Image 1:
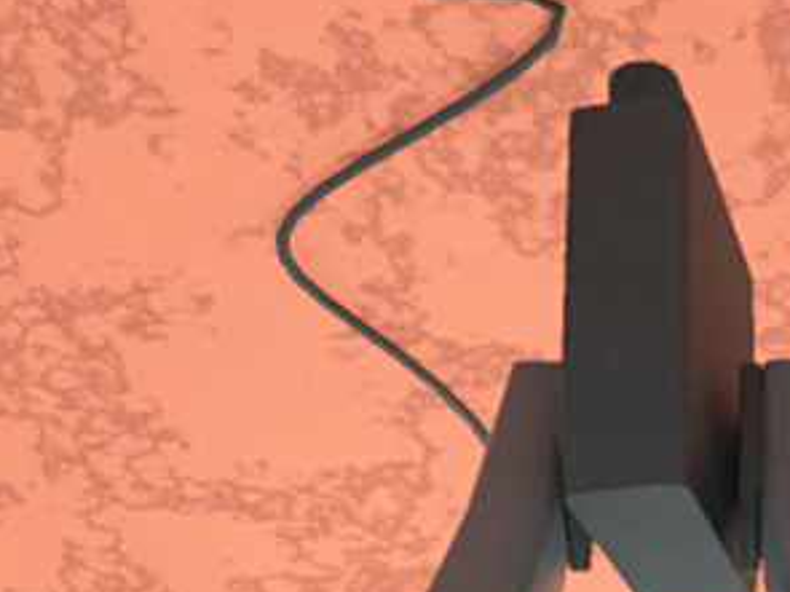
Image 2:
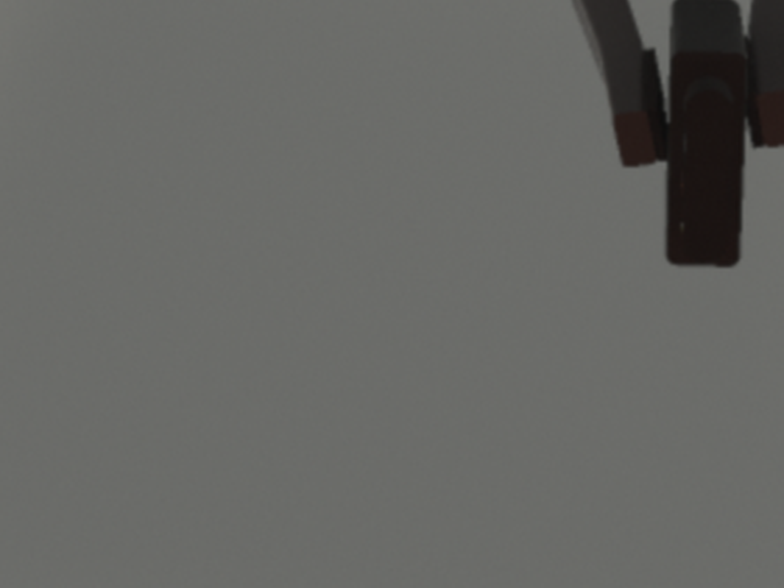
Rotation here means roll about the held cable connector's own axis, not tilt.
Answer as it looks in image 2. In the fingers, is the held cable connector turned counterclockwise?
No
